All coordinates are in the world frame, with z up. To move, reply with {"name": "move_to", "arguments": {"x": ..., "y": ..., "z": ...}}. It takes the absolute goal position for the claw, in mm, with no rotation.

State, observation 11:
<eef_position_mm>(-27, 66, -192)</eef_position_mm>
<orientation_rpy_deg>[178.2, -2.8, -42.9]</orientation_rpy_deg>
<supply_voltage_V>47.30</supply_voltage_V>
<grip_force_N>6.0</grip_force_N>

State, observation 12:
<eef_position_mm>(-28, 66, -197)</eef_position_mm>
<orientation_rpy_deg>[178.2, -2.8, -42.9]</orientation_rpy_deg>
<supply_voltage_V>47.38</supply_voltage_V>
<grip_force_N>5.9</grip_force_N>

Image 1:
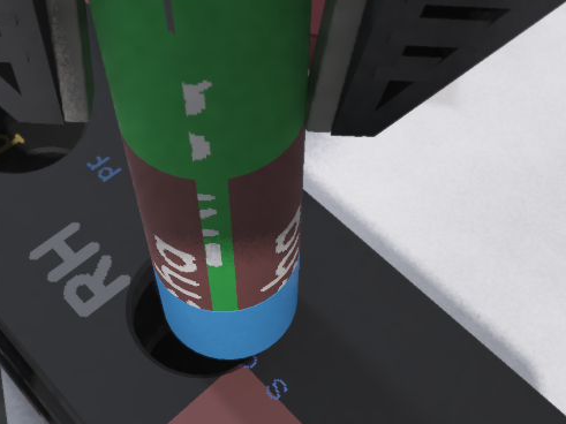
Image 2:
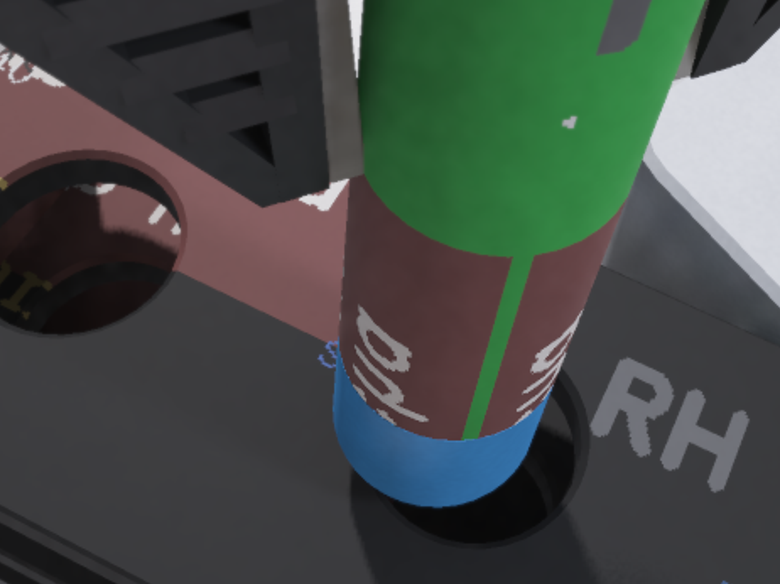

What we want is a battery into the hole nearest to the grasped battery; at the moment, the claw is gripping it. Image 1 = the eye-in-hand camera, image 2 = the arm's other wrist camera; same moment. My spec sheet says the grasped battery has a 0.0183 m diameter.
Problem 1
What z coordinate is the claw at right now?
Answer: -197
